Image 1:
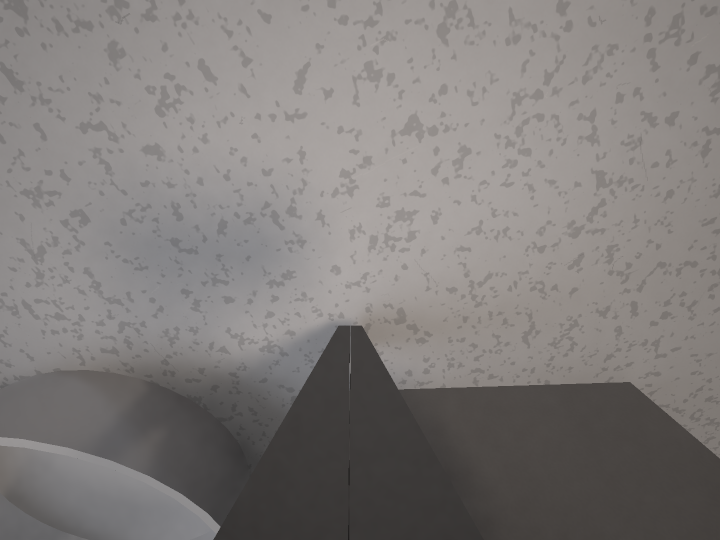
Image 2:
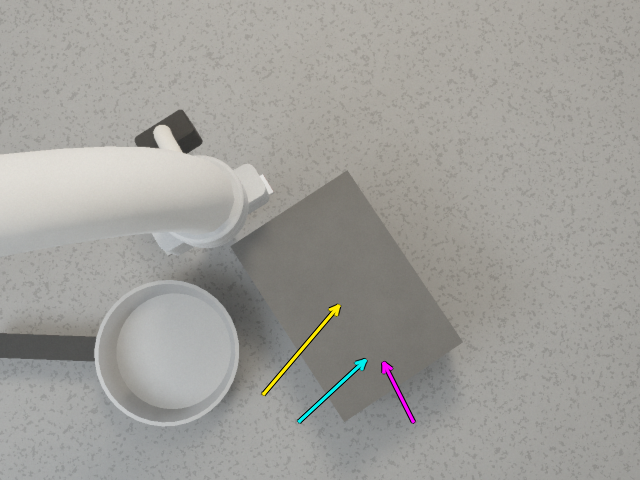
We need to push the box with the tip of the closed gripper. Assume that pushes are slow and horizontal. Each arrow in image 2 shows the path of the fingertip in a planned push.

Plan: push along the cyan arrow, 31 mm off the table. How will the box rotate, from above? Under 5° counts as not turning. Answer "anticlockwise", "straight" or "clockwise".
anticlockwise
